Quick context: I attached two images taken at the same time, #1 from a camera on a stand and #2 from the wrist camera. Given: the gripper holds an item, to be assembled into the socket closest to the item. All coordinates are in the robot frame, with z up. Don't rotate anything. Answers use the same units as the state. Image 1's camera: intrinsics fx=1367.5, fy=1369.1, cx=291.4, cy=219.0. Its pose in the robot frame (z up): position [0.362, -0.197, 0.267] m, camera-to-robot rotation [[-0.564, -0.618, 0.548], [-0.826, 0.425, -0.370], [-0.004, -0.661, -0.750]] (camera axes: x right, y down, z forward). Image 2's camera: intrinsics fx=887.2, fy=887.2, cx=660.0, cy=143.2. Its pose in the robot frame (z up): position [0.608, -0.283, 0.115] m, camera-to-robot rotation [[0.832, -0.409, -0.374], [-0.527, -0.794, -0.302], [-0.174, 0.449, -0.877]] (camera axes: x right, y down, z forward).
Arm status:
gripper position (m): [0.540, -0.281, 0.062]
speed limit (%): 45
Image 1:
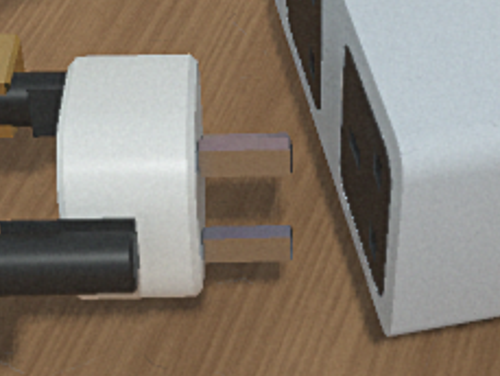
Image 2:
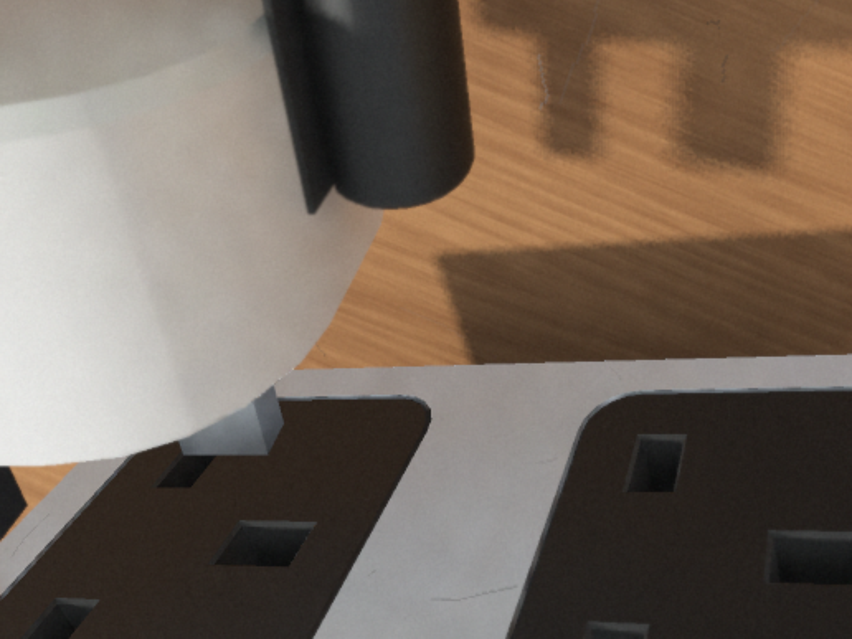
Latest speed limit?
45%
